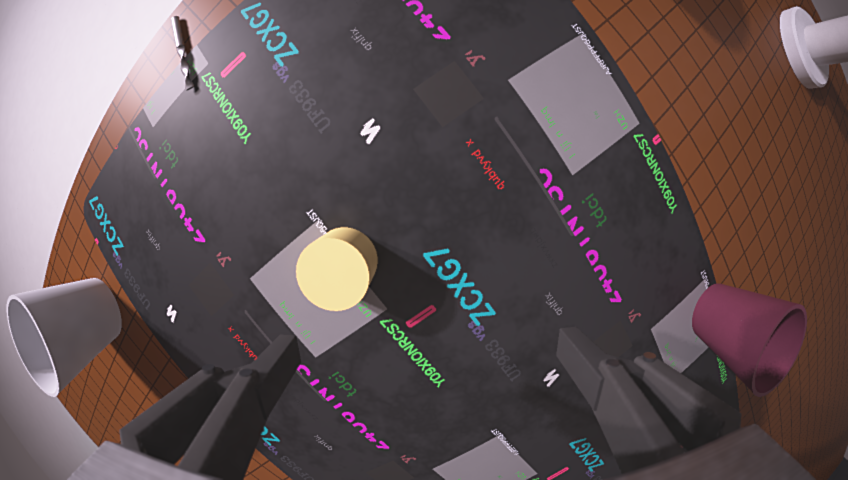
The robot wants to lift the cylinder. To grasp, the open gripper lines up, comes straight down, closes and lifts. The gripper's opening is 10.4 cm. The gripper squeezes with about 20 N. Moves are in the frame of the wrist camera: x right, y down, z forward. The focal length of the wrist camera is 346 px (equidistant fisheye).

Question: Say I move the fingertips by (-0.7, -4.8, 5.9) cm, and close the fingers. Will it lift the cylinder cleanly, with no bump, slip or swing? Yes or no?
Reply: No
